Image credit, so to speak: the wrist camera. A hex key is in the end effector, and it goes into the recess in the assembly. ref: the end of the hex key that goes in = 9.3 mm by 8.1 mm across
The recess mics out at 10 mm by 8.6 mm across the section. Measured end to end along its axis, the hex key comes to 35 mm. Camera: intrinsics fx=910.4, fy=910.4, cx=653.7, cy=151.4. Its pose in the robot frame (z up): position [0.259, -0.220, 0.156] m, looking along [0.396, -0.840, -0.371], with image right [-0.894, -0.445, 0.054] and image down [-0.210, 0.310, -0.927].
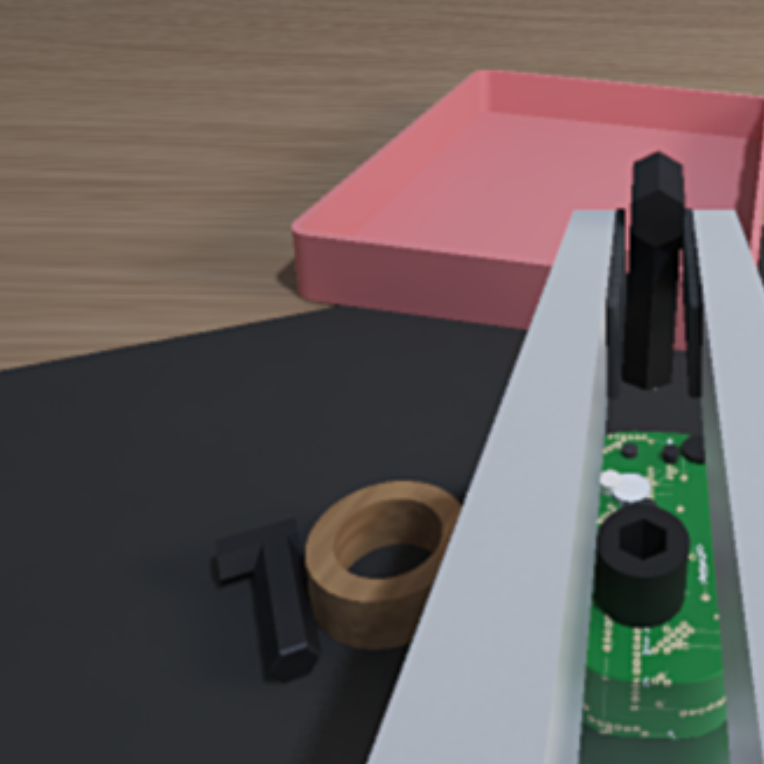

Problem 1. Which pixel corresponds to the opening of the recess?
(643, 539)
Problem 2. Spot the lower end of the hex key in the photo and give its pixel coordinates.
(646, 376)
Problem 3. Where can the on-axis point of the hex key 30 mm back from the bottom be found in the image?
(656, 209)
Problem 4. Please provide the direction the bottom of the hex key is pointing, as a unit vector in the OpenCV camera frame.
[-0.06, 0.93, 0.37]
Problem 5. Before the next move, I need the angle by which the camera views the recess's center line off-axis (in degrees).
45°
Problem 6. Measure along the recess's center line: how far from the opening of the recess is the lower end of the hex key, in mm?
36.6 mm
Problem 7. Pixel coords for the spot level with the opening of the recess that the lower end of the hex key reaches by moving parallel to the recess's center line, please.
(635, 548)
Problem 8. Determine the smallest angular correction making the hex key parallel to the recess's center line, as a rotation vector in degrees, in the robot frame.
[0, 0, 0]
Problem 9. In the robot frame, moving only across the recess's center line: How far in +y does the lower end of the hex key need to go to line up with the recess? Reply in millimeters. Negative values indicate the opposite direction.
-2.7
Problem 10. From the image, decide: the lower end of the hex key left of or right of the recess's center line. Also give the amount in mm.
left, 1.2 mm
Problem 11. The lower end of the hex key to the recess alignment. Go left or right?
right
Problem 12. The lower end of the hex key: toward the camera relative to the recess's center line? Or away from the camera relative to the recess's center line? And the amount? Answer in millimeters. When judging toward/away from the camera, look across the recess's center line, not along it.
toward, 2.4 mm
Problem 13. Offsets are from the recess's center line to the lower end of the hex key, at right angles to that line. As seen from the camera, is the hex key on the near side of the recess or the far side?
near
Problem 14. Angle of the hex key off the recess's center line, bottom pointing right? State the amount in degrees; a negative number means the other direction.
0
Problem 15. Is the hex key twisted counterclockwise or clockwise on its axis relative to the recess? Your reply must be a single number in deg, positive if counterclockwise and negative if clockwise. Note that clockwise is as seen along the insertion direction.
0
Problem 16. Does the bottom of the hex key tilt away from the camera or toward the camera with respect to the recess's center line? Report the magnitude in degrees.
0°
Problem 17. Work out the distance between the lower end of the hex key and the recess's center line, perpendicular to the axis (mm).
2.7 mm
